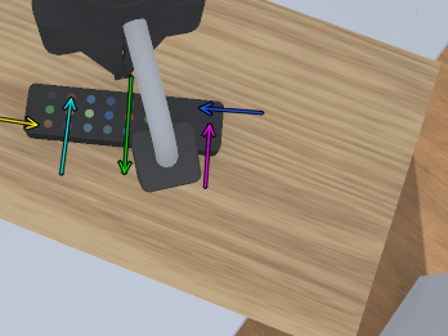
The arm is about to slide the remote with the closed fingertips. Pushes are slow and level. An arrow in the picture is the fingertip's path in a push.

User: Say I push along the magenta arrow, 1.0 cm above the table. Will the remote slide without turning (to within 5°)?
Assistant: No.
